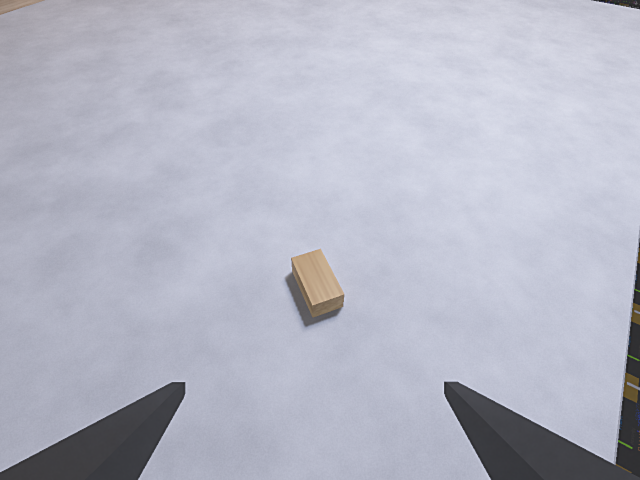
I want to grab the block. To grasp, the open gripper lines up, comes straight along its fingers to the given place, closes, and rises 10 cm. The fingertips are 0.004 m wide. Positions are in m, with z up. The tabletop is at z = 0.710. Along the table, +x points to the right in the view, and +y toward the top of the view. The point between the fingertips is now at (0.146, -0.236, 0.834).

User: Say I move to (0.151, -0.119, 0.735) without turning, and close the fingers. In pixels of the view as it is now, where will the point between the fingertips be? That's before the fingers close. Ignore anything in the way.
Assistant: (324, 268)

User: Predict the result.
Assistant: The fingers miss it, and close on air.

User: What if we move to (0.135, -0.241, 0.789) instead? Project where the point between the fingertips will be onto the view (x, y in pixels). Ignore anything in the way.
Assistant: (287, 439)

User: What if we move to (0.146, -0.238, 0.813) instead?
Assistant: (315, 412)

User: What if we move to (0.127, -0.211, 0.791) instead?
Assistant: (273, 362)

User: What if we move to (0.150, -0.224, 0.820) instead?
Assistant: (328, 365)

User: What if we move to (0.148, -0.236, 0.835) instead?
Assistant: (322, 385)

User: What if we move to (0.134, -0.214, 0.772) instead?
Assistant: (291, 386)

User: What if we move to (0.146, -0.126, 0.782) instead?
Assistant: (316, 231)
